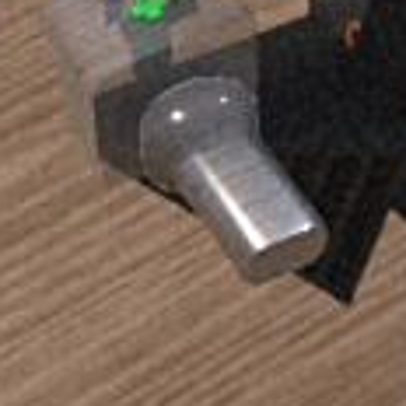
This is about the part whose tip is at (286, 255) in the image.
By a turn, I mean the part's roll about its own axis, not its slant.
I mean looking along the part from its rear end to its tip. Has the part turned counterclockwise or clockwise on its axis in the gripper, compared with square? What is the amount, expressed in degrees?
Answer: 17 degrees clockwise
